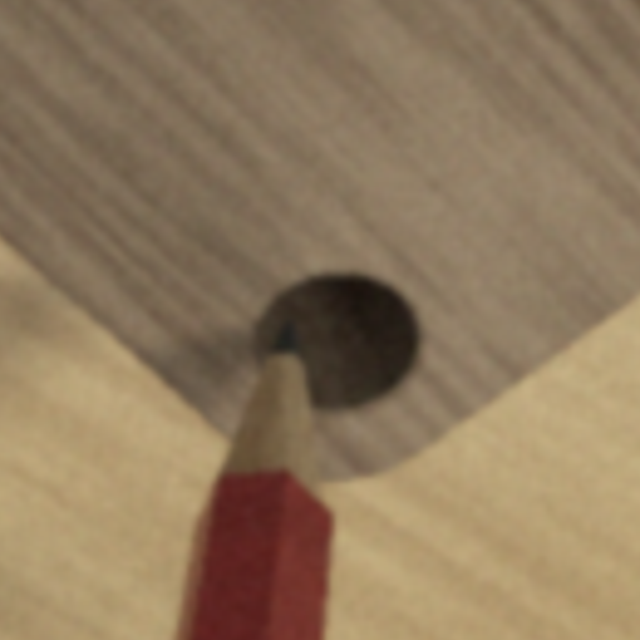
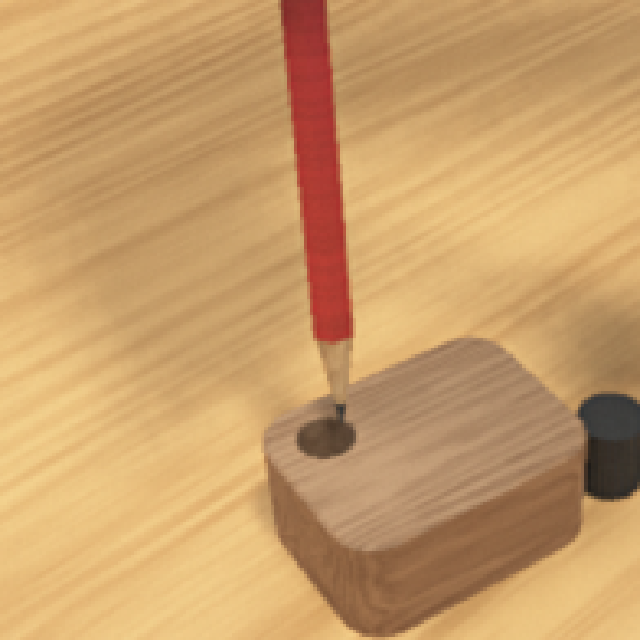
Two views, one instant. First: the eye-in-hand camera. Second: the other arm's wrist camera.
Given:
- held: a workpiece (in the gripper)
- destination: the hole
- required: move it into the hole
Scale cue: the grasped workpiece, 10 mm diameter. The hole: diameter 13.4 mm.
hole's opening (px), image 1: [337, 346]
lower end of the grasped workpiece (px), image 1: [289, 325]
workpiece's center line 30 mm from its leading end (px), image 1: [255, 592]
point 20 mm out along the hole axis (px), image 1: [365, 506]
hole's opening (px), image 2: [326, 436]
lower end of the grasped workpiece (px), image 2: [342, 421]
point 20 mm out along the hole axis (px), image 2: [318, 368]
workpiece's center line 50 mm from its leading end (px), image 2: [323, 218]
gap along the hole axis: 1.2 mm
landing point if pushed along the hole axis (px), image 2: [342, 425]
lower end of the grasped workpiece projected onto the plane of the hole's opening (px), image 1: [288, 316]
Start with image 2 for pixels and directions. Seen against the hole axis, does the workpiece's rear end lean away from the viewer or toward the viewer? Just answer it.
away
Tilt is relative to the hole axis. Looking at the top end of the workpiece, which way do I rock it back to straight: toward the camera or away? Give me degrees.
Toward the camera, 9°
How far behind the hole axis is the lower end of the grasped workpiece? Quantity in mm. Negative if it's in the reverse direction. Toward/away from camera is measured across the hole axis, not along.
3.0
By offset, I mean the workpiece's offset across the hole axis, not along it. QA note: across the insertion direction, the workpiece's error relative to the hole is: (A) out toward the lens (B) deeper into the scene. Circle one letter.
B
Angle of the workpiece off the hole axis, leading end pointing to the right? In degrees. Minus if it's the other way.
-1
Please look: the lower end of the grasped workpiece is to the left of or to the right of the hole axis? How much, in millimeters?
right, 3.9 mm
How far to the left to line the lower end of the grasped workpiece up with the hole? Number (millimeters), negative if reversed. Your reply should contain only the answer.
3.9
